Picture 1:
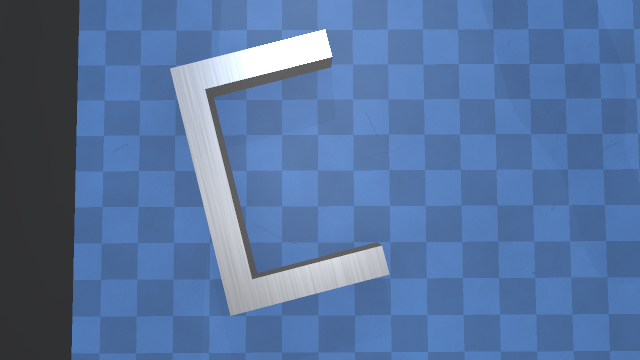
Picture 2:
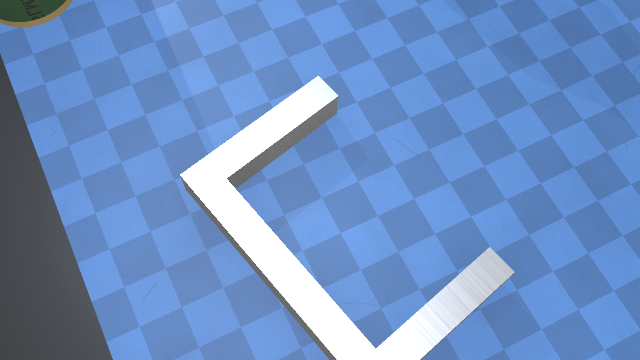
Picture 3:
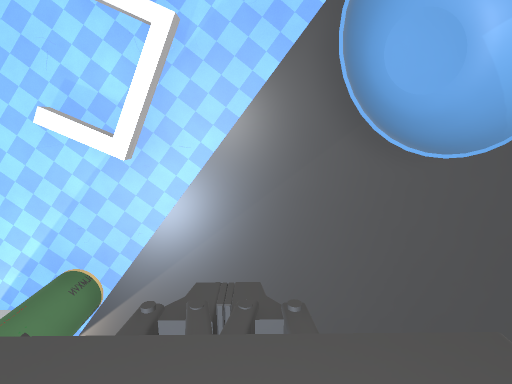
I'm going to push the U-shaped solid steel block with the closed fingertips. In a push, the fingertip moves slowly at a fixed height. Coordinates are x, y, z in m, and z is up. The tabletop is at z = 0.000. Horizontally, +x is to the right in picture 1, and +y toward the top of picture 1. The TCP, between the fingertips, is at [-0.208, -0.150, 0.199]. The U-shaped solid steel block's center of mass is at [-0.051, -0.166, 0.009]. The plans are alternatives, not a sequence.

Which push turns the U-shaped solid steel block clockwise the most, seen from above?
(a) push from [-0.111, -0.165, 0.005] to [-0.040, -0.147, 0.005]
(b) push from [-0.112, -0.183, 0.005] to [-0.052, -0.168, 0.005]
(a)

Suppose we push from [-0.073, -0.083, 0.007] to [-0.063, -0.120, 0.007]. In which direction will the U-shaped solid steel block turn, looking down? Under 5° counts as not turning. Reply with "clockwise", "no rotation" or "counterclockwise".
no rotation

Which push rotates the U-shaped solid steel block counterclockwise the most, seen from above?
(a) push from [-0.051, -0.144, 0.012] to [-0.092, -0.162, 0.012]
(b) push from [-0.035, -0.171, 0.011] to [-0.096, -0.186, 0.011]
(a)
